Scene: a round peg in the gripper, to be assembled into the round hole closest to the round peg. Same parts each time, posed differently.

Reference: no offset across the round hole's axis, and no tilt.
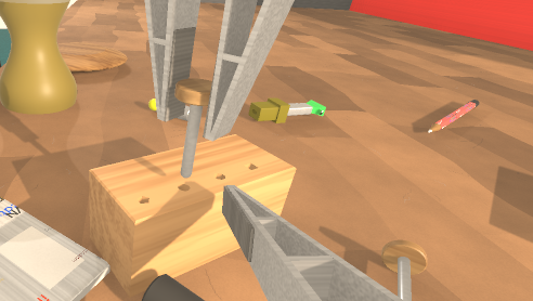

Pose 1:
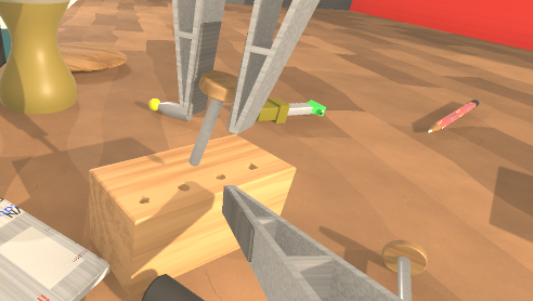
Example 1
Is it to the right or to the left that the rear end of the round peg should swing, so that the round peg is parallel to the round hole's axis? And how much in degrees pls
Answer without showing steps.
Left, 9°

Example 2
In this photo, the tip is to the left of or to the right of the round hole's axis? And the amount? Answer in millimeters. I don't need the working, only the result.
Right, 2 mm

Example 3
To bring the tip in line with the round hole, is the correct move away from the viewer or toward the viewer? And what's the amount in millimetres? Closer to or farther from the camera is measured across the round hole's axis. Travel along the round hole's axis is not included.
Toward, 6 mm

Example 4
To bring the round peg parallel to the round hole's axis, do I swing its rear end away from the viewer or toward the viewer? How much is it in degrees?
Away, 5°

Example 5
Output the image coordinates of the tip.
x=192, y=165

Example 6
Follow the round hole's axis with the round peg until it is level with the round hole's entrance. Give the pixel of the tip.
x=190, y=180

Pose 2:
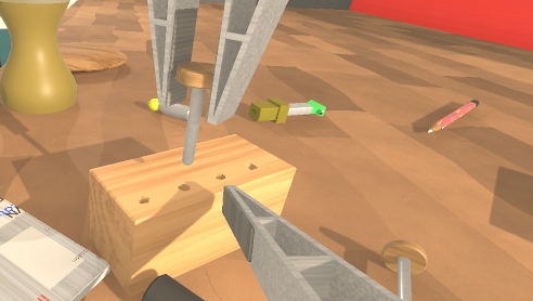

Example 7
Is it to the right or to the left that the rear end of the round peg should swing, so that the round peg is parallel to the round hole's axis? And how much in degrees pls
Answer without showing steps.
0°

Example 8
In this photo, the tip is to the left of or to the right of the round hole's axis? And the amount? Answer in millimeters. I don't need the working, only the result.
0 mm

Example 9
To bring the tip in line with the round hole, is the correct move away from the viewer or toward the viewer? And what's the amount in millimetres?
0 mm

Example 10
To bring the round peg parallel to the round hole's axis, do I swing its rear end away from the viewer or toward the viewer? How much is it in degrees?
0°

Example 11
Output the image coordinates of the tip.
x=187, y=164

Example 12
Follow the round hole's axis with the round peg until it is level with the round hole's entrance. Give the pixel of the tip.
x=183, y=187
